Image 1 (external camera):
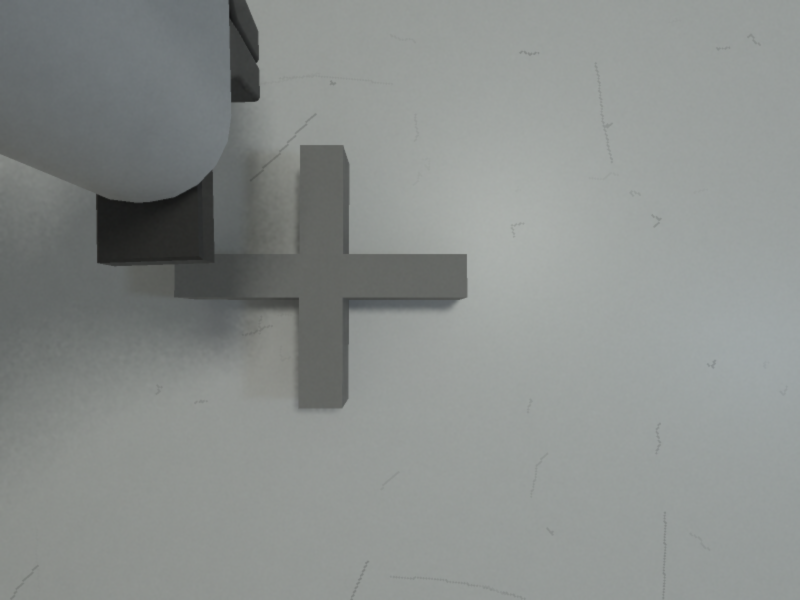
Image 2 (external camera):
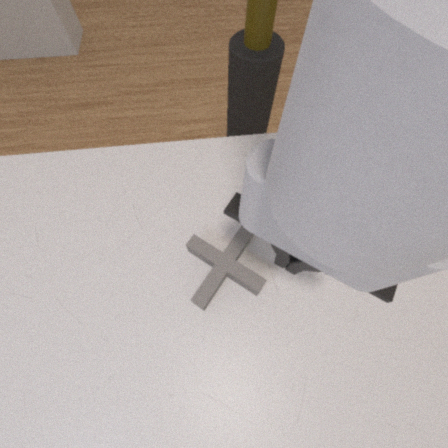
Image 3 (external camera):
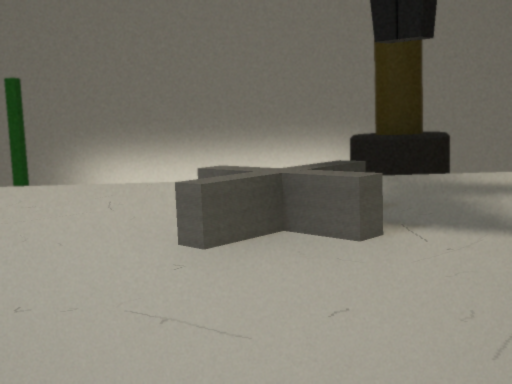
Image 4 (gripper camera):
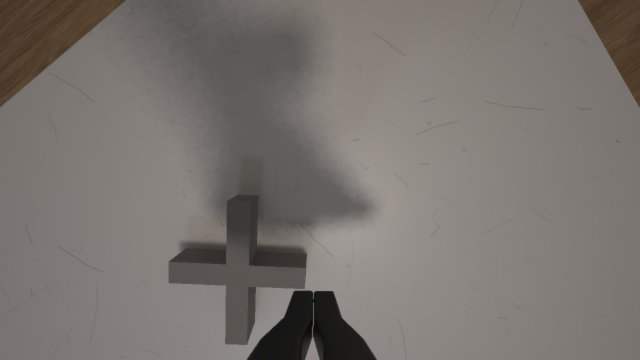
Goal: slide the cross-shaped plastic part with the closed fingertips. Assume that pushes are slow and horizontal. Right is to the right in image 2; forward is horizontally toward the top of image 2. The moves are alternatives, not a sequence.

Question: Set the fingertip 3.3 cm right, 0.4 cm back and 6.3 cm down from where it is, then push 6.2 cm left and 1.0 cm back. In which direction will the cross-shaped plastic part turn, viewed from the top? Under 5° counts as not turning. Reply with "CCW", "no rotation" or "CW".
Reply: CW

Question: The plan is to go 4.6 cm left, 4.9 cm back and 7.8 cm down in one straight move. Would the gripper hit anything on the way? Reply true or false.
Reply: true

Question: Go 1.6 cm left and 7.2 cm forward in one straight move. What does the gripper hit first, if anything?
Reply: Nothing

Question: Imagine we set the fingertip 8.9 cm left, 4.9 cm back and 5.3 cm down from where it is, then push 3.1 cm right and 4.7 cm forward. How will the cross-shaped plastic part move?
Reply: It slides along with almost no turn.

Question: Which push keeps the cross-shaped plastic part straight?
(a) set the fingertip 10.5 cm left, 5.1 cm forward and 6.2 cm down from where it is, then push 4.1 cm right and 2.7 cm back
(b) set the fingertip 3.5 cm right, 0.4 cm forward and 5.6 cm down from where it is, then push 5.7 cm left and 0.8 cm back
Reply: (a)

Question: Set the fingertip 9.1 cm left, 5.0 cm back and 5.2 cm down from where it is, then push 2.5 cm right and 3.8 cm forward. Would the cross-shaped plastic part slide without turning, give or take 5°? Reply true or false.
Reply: true
